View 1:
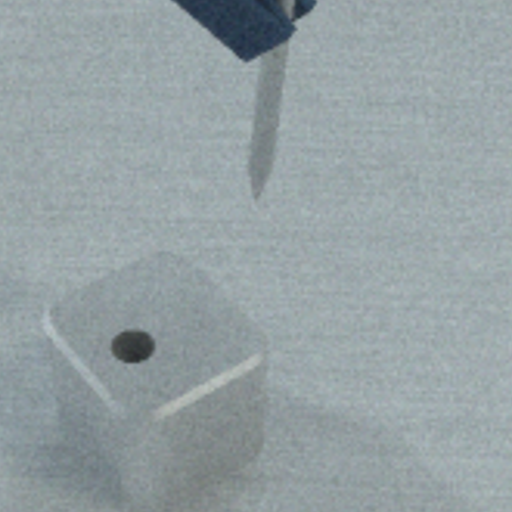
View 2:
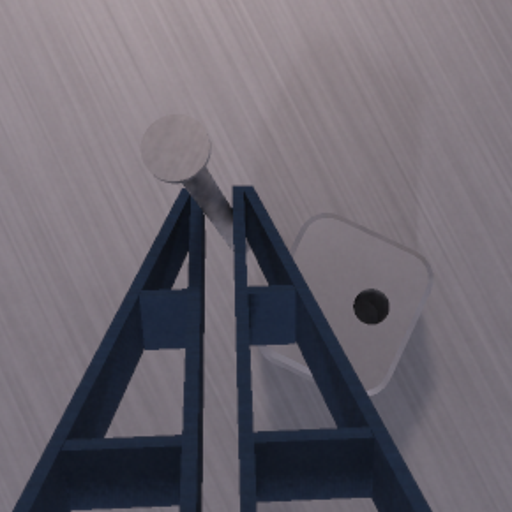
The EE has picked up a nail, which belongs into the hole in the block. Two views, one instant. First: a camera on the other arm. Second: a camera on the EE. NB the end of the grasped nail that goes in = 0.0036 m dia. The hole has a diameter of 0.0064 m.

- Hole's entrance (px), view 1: [133, 346]
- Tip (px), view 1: [255, 199]
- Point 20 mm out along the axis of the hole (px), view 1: [123, 243]
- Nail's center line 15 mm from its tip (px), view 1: [267, 110]
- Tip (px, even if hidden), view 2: [245, 250]
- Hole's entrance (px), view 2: [371, 306]
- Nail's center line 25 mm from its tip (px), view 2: [223, 217]
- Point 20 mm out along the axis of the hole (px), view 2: [383, 295]
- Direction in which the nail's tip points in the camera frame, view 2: [0.11, 0.20, 0.97]
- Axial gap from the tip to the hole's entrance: 14.0 mm
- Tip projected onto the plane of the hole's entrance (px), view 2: [246, 261]
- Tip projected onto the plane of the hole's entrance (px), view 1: [254, 269]
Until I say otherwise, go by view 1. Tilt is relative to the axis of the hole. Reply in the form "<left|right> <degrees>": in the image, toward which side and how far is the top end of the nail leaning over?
right 5
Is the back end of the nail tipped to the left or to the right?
right
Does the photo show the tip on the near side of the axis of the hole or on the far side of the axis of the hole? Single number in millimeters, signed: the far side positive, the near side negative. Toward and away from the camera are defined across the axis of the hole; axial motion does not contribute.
15.0
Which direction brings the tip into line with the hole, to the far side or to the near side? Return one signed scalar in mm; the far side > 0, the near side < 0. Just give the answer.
-15.0
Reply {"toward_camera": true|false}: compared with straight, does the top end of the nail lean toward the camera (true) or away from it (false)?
{"toward_camera": false}
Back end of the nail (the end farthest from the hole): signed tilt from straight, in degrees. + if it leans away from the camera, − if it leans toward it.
4°
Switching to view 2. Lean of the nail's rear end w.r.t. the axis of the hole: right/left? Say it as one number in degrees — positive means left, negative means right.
6
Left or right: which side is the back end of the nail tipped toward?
Left
